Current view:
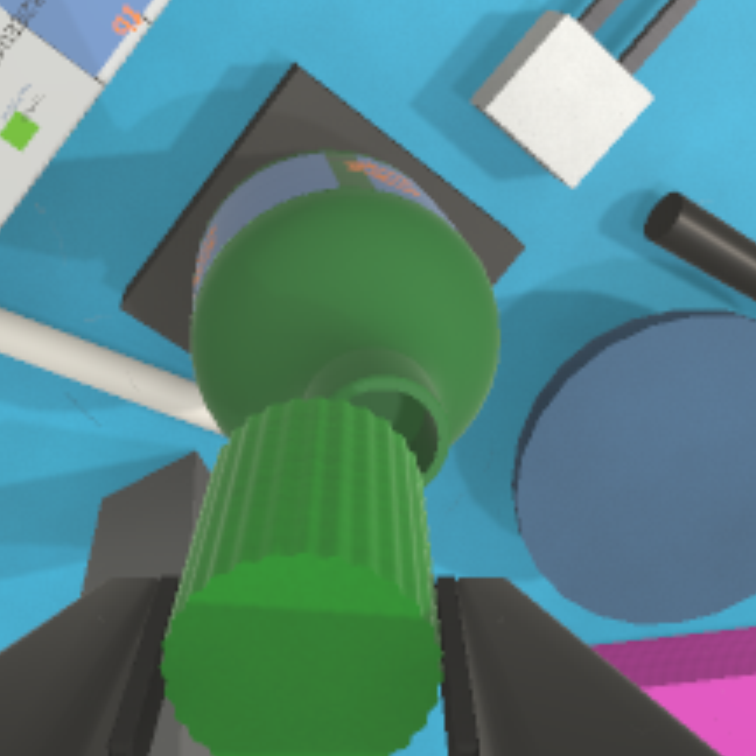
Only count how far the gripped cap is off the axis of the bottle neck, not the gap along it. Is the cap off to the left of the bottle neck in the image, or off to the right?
It's off to the left.

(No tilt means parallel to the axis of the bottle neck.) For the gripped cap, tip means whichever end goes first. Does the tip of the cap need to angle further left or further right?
Further left
